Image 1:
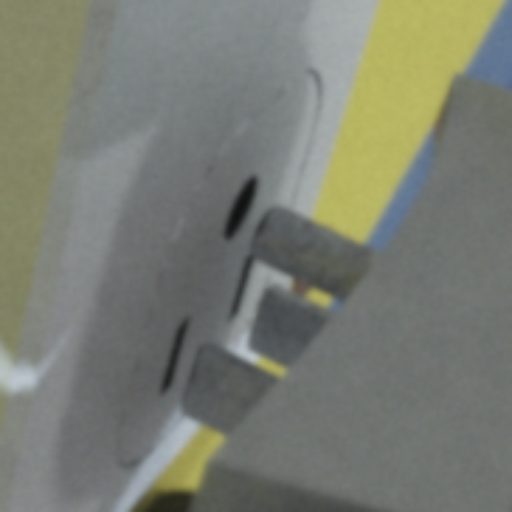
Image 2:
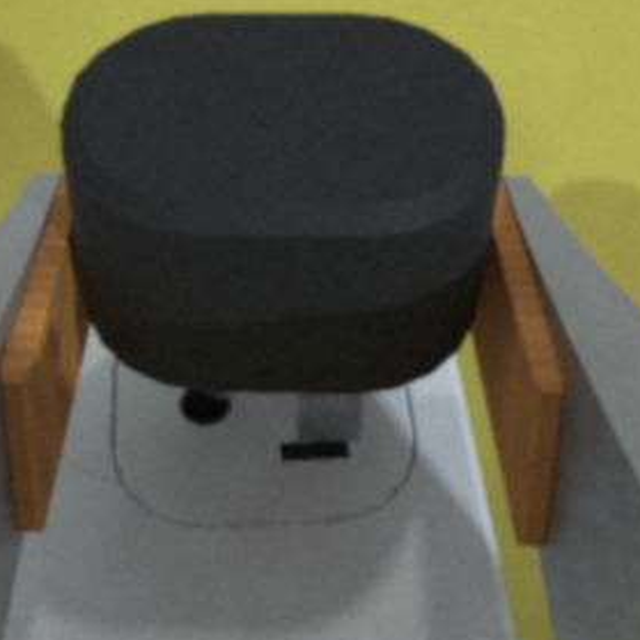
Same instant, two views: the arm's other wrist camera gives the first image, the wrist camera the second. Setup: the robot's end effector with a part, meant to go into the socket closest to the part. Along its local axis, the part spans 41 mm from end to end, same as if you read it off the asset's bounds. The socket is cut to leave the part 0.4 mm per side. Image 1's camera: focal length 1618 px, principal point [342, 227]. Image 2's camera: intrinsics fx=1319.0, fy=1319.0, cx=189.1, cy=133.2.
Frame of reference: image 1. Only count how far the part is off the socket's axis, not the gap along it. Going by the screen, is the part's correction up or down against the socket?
The correction is up on the screen.
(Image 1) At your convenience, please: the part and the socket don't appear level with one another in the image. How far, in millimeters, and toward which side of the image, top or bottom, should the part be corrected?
Toward the top, 1.0 mm
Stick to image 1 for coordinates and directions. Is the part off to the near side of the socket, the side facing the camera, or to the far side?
far
